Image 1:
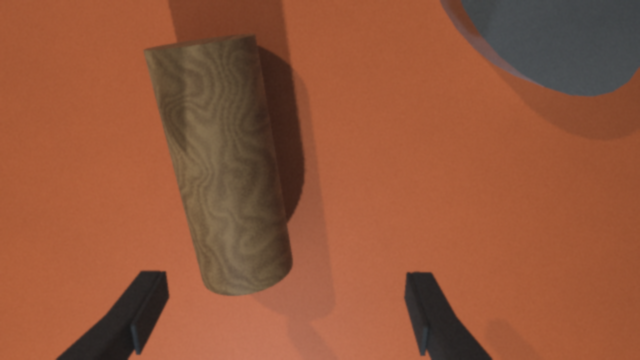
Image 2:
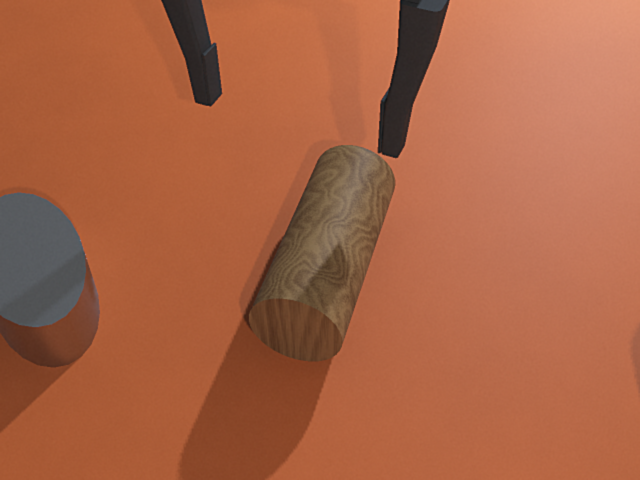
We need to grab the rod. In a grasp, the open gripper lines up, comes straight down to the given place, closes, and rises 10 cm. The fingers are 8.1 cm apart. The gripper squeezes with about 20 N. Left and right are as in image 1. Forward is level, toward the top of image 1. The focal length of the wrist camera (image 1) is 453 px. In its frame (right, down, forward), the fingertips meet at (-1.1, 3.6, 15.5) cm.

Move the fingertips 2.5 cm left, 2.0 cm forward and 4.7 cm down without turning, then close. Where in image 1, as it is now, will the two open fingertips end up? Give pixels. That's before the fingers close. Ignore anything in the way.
(138, 179) and (330, 180)

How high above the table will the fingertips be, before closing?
1.7 cm

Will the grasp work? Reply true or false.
true
